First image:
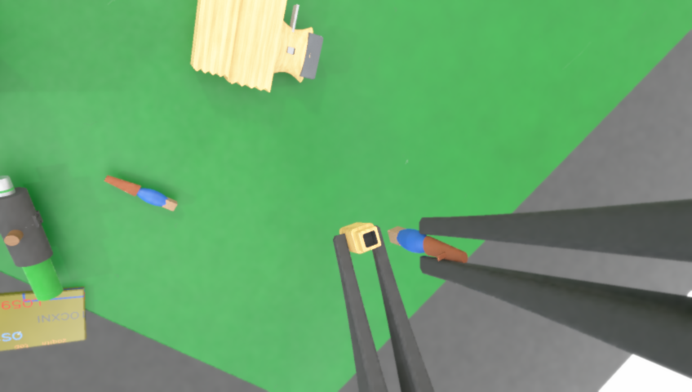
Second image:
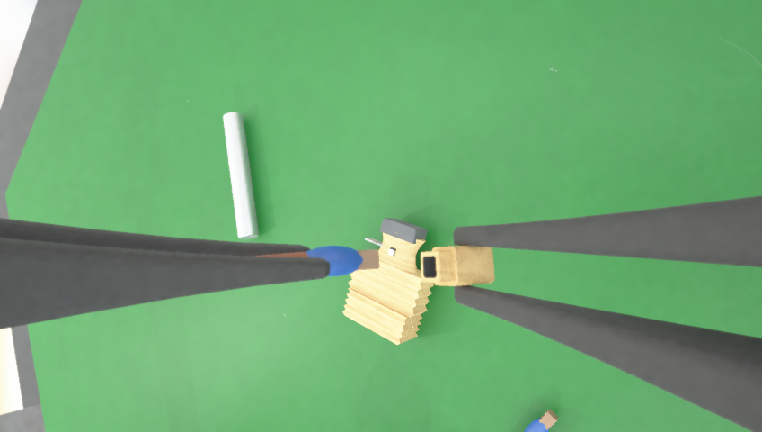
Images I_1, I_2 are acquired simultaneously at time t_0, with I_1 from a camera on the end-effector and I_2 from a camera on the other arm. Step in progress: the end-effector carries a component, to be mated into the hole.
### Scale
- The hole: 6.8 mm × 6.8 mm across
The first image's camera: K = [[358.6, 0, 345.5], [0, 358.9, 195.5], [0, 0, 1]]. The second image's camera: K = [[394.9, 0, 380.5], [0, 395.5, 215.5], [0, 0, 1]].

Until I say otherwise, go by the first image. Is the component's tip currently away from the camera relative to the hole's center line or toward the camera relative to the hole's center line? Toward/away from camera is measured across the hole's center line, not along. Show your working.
The first image: tip at (394, 234), hole at (370, 239)
The second image: tip at (373, 259), hole at (429, 266)
Let g be the gap along the axis, d the offset away from the first image's camera, and s the offset downward in the first image
s ≈ -3.7 mm
In the first image it looks 10.4 mm out along the axis: 0.44 g + 0.9 d + 0.02 s = 10.4
In the second image it looks 17.7 mm out along the axis: 0.8 g - 0.26 d - 0.54 s = 17.7
Solving: g = 20.2 mm, d = 1.8 mm
So: away
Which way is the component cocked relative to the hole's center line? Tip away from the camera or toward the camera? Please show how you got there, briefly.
If it were straight, the component would be seen about 30° from end-on
It's seen about 34° from end-on
Its rear end leans 34 - 30 = 4° away from the camera, so its tip points toward the camera
So: toward
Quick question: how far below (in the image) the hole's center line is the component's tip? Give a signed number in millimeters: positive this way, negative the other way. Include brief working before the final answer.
Tip at (394, 234), hole at (370, 239)
Gap along the axis ≈ 20.2 mm
Pushed straight in, it lands at (374, 232)
Its miss has a component of 7.4 px up in the image
Scale that way ≈ 1.97 px/mm
Offset = 7.4 / 1.97 = 3.8 mm
So: -3.8
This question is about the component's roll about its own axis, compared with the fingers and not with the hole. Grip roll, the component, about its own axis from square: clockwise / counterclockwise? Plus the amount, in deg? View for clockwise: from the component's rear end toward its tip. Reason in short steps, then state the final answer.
Across its tip, its midline runs from (392, 228) to (395, 240)
Square in the fingers, that would run from (394, 227) to (393, 240)
So it's rolled about 19° counterclockwise
So: counterclockwise, 19 deg
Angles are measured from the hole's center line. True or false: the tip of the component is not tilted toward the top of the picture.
False
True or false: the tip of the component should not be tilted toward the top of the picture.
True
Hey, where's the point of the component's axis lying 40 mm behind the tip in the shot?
(454, 254)
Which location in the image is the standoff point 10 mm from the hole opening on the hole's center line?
(379, 240)
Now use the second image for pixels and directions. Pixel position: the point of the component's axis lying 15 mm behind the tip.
(333, 260)
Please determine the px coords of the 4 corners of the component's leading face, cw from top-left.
(367, 251), (378, 249), (380, 268), (368, 269)
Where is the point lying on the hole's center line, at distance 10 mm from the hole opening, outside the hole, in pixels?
(405, 268)
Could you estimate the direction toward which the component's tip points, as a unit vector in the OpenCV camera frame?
[0.79, 0.05, 0.62]
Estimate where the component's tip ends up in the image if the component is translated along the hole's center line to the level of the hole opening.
(424, 257)
